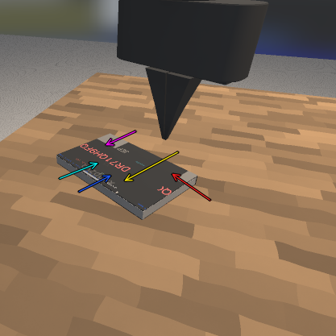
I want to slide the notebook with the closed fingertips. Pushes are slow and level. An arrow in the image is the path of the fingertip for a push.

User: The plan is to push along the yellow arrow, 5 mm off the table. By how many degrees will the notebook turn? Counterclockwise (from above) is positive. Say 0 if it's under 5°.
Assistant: -24
